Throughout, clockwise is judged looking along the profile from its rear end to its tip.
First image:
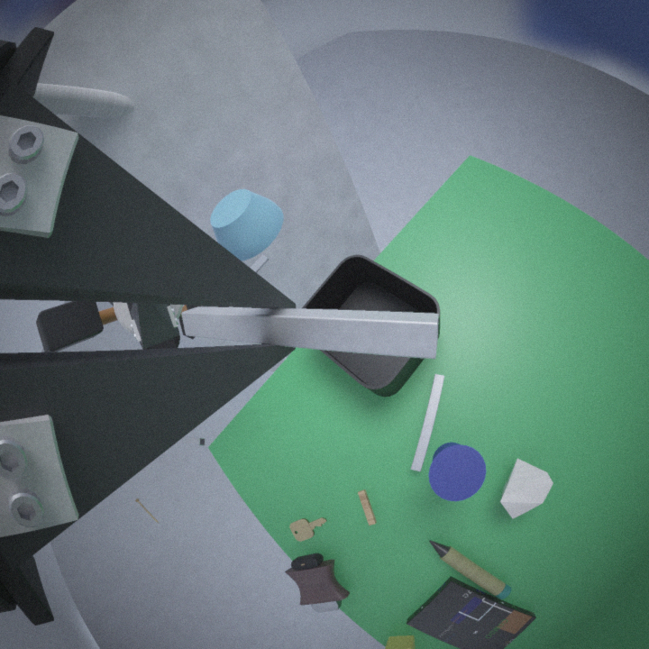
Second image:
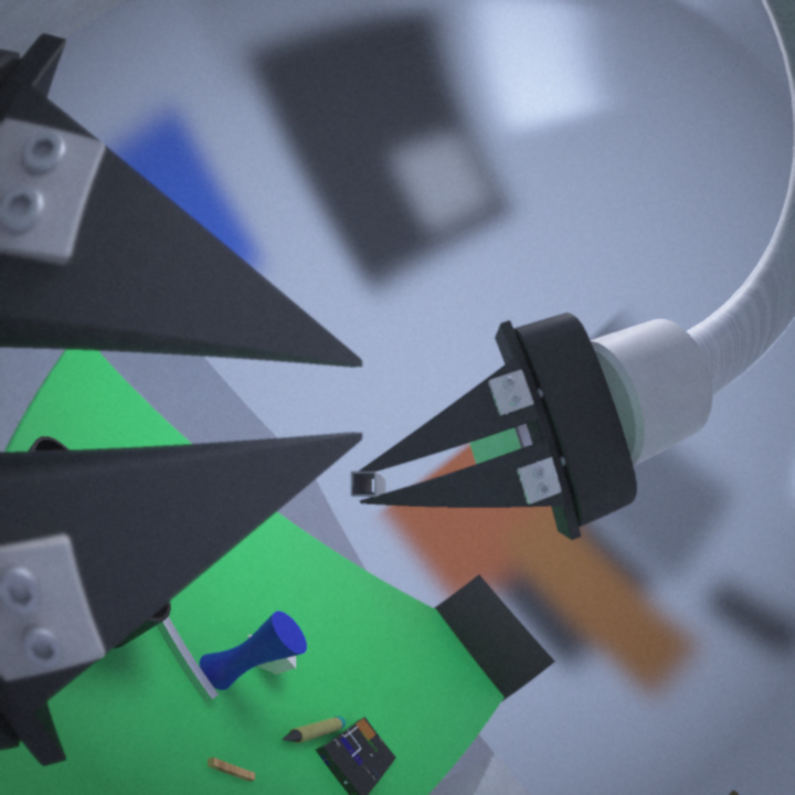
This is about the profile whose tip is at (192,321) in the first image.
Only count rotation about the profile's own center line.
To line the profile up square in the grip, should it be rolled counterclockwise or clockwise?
Clockwise
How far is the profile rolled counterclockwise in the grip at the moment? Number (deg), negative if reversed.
16.5
